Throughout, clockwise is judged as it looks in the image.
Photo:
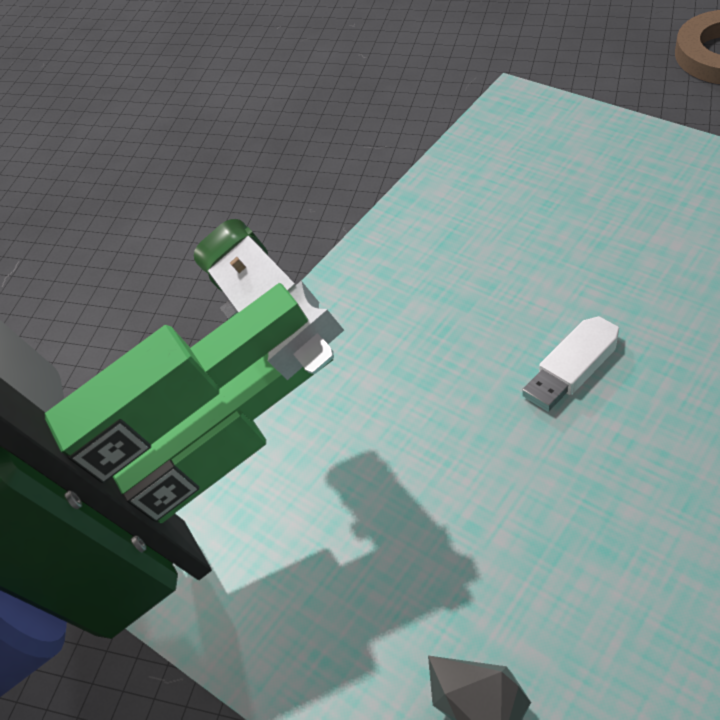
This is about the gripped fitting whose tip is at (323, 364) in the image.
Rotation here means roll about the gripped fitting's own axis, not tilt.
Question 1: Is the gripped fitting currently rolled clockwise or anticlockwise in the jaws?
Anticlockwise
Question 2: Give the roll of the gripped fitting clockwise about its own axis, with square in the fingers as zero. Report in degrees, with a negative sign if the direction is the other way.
-4.8
